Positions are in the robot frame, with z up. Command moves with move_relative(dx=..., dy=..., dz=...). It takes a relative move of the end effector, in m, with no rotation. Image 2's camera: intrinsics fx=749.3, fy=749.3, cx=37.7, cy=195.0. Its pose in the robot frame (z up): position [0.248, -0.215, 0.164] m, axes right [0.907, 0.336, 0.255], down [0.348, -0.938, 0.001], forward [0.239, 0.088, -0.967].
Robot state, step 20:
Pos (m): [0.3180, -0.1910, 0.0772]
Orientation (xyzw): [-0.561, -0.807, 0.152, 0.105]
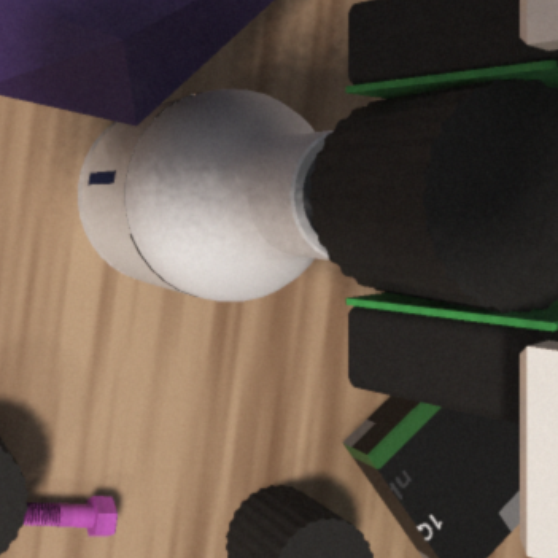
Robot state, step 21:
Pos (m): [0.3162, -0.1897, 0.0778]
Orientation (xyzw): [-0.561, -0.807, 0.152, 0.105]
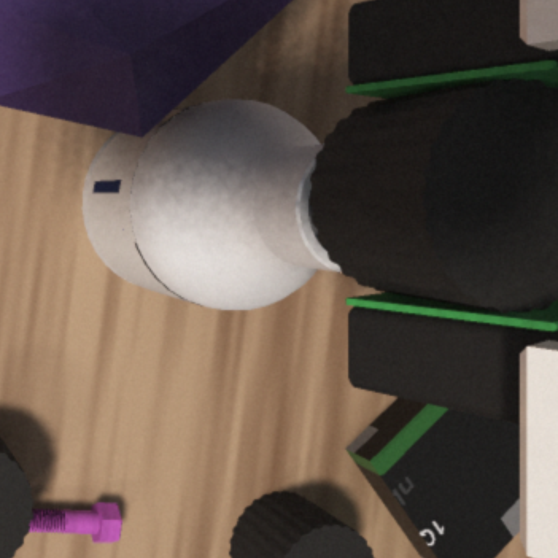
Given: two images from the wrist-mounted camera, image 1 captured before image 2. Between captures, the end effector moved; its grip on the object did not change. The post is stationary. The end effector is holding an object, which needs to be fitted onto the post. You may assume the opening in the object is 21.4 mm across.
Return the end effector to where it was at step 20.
move_relative(dx=0.0018, dy=-0.0013, dz=-0.0006)
